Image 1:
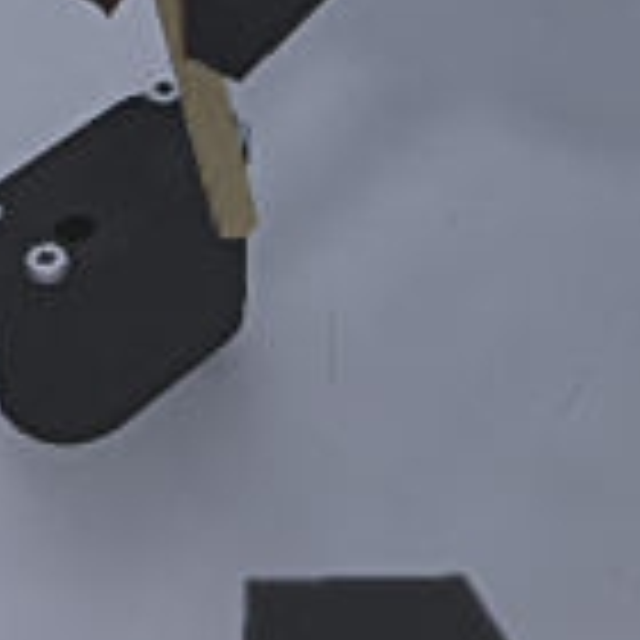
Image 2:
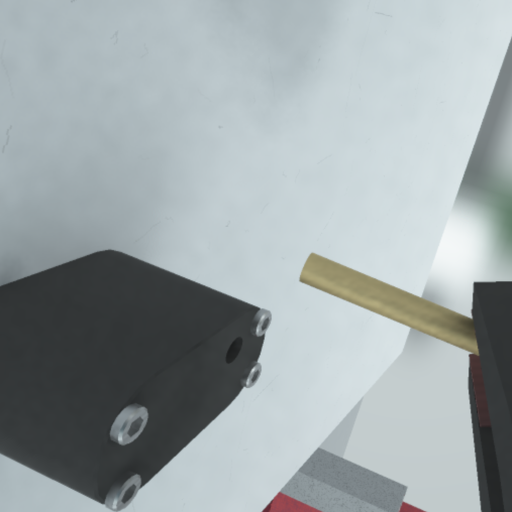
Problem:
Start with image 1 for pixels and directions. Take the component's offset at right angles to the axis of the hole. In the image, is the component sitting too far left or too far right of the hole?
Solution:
Right
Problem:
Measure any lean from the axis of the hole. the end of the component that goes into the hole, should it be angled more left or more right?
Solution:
left
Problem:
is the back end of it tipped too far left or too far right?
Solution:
left
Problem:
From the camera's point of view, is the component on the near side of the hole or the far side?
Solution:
The near side.
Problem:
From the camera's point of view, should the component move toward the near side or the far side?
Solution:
Toward the far side.
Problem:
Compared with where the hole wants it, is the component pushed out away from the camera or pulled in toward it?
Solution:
Pulled in
